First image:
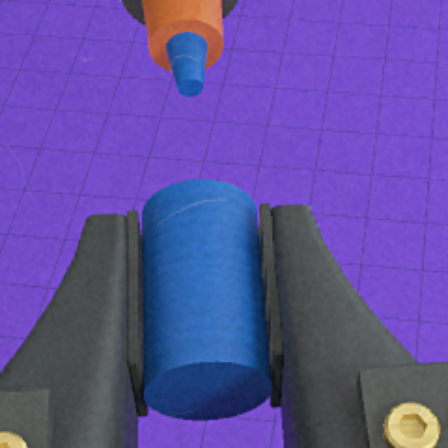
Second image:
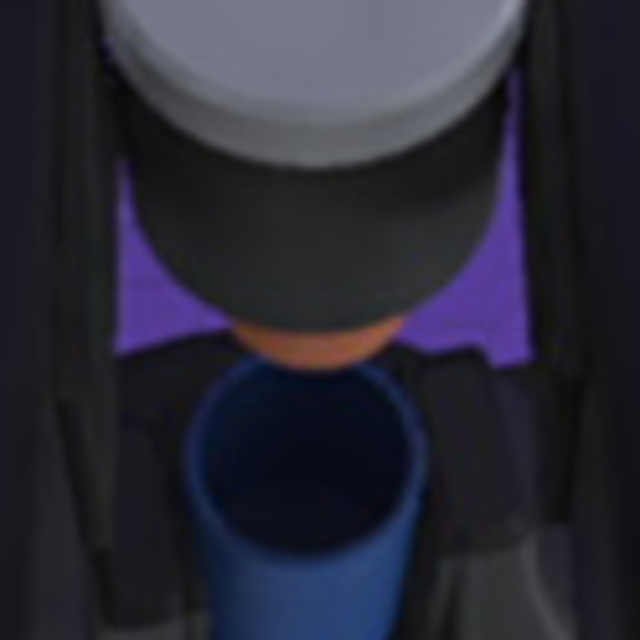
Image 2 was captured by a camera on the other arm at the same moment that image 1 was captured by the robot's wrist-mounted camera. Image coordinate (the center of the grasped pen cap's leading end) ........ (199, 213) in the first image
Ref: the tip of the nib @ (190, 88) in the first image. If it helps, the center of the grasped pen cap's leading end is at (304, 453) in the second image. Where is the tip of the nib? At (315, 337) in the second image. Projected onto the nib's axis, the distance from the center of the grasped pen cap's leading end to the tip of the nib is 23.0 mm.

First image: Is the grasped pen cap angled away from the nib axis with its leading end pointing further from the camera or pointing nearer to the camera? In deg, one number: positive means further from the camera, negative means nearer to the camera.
-1
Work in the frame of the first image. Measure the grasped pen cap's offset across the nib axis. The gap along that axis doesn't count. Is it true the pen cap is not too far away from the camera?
No
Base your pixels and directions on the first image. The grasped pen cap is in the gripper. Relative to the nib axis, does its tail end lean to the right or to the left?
Left
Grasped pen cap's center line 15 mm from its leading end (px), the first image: (204, 303)
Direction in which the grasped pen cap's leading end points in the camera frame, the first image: [-0.10, -0.81, 0.57]
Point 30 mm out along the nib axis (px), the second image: (316, 513)
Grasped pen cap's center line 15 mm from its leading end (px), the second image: (297, 529)
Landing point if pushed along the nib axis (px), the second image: (303, 313)
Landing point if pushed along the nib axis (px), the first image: (188, 96)
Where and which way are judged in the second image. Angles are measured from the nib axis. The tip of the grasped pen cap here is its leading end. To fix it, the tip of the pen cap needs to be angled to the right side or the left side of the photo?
It needs to be angled to the left side.
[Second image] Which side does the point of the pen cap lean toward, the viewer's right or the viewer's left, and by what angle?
The viewer's right, 2°
